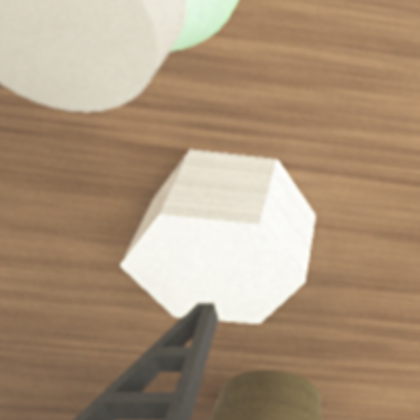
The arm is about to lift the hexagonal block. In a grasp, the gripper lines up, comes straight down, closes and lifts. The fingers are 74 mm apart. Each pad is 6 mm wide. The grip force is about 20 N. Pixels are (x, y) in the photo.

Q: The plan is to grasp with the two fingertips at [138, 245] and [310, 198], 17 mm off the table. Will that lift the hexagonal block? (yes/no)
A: yes
